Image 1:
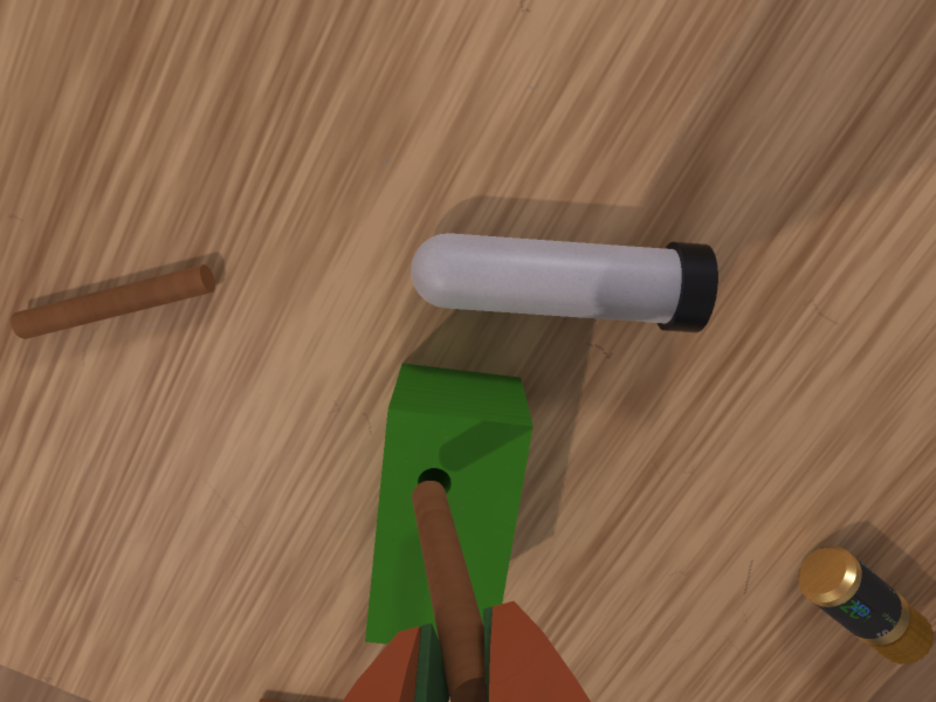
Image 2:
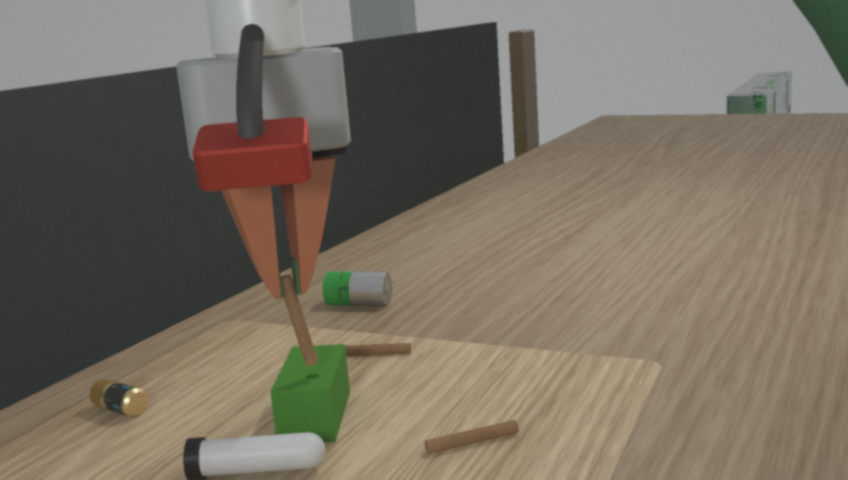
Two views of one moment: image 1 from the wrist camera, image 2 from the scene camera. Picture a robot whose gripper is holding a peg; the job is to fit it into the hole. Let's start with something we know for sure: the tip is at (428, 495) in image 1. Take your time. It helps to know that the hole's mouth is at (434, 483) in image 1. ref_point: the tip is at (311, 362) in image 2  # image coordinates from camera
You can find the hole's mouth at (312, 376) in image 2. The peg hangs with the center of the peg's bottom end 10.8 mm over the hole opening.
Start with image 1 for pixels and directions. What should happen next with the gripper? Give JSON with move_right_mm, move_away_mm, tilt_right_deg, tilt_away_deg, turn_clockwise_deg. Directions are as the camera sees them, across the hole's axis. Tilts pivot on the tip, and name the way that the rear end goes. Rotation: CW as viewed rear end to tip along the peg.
{"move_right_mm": 1.2, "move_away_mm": 2.4, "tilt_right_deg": -11, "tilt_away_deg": -1, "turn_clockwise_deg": 0}

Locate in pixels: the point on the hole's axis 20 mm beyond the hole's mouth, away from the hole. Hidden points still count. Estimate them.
(430, 523)

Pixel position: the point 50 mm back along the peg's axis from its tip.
(463, 640)

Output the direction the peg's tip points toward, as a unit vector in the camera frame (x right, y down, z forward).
[-0.19, -0.32, 0.93]

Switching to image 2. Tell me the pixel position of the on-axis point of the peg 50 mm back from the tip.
(289, 294)

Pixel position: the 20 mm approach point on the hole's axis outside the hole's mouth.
(309, 349)

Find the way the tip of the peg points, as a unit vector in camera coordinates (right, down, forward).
[0.26, 0.94, 0.23]

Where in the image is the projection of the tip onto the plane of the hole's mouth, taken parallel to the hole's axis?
(313, 377)

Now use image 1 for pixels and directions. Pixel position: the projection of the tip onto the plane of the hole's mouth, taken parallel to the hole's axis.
(430, 475)

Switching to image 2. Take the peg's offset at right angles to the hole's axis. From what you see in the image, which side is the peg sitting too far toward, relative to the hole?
The right

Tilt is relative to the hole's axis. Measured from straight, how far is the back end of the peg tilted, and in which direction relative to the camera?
3°, away from the camera

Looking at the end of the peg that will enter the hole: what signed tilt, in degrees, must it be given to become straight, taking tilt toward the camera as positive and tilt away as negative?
-3°
